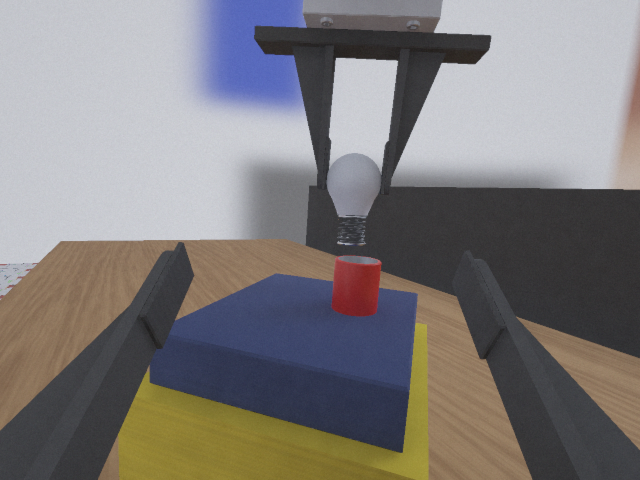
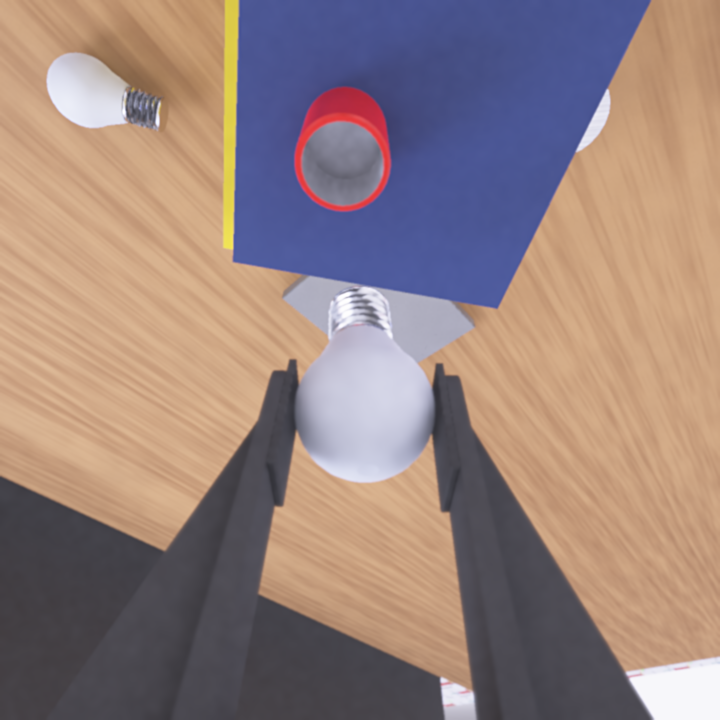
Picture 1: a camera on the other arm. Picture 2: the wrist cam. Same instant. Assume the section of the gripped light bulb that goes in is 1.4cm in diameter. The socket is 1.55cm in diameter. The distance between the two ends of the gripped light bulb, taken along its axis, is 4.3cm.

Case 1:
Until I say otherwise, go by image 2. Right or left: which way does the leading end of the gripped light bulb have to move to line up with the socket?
left
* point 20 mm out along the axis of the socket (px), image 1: (362, 208)
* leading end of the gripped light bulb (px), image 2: (359, 308)
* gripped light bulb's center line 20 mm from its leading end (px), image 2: (362, 370)
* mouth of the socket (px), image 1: (358, 259)
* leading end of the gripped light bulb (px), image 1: (351, 244)
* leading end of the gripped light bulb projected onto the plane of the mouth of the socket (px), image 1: (351, 247)
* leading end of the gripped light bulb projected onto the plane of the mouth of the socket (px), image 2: (359, 304)

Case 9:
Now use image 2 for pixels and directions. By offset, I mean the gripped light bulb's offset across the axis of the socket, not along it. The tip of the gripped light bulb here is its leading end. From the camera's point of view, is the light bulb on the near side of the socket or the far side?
The far side.

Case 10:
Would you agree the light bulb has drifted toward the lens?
No
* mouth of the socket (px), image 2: (342, 166)

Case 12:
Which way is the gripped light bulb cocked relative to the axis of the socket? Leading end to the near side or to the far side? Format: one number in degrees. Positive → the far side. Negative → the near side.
-3

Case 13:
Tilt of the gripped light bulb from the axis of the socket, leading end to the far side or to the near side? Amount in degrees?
near side, 3 degrees

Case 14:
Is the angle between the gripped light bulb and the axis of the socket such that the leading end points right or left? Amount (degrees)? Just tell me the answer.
left, 2 degrees

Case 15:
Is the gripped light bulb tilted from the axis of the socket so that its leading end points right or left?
left
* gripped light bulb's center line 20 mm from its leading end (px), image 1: (352, 202)
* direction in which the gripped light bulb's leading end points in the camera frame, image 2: [-0.04, -0.71, 0.71]

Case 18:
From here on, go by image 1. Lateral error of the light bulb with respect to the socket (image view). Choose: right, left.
Left

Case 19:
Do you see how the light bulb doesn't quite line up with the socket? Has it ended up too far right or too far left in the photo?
It's ended up too far left.

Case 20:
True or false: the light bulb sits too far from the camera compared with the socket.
True

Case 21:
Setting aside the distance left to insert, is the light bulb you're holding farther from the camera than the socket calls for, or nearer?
Farther
